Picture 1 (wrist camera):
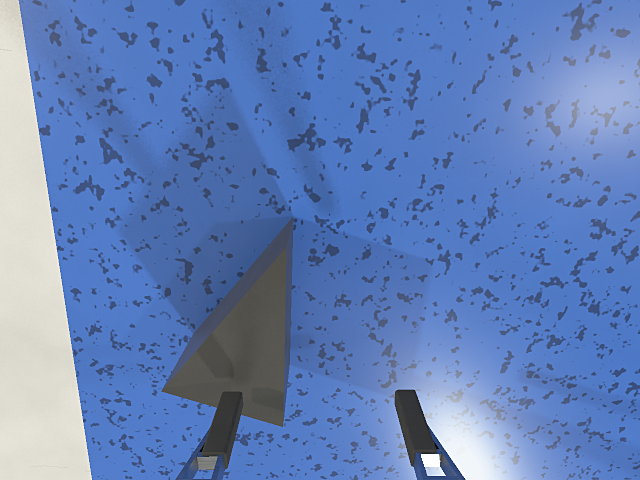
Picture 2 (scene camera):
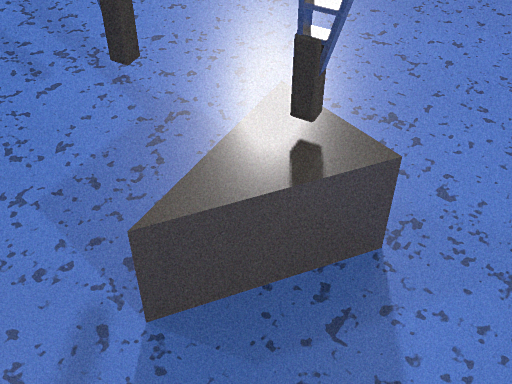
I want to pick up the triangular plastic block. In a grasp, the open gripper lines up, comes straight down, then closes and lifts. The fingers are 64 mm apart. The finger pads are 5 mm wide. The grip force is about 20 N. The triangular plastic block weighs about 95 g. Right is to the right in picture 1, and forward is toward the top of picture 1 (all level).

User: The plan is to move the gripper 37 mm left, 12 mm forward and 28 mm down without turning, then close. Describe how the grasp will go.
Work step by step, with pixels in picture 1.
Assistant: Open fingertips: (175, 336) and (307, 334)
Their height above the table: 22 mm
Way in: clear.
The fingers overlap it by 22 mm from their tips.
Width at the pads: 45 mm
Once gripped, the pads press on it about 20° from head-on.
Weight: about 95 g
Center of mass: (250, 332), 5 mm horizontally from the middle of where it's gripped
The pads can hold that.
Answer: It's held firmly, and lifts cleanly.

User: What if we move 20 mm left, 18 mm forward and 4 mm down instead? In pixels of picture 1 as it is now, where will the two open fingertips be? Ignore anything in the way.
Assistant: (194, 357) and (348, 356)

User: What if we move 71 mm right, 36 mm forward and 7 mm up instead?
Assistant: (424, 334) and (594, 333)
